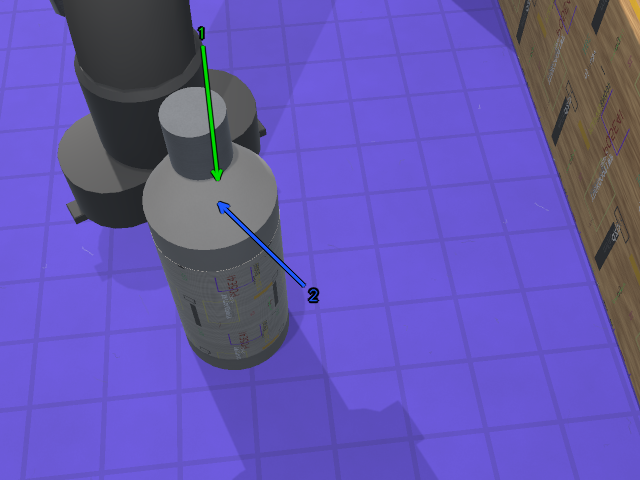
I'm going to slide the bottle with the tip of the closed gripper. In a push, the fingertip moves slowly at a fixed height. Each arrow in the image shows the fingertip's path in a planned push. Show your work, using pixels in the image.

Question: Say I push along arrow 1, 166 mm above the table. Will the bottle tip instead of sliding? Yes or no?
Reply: Center of mass: (223, 254)
Path: (202, 46) to (217, 179)
The push is 166 mm up, and the edge of the base is 32 mm past the center of mass.
Tipping takes table friction over about 0.2, and most tables have more.
Answer: Yes
